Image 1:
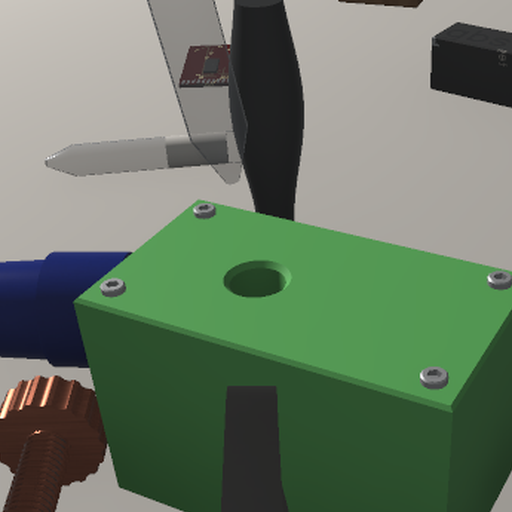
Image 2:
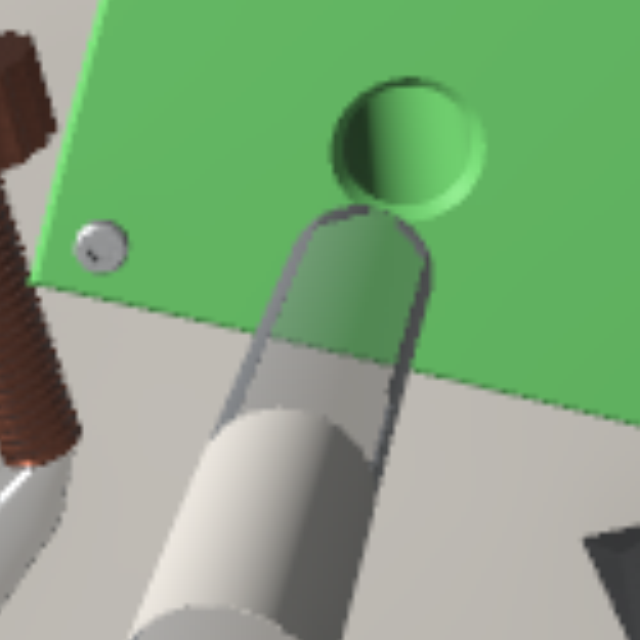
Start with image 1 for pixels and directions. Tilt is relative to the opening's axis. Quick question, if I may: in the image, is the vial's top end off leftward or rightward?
It is off 9° leftward.
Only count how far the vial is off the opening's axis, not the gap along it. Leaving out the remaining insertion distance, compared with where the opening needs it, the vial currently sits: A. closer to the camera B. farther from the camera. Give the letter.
B
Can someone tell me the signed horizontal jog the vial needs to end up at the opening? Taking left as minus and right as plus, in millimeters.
+2.7 mm
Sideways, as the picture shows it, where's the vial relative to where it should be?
Too far left
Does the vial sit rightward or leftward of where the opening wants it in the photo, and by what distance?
Leftward, 2.7 mm
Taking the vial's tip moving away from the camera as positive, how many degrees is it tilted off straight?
-3°
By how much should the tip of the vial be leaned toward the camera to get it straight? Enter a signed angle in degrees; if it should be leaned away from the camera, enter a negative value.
-3°
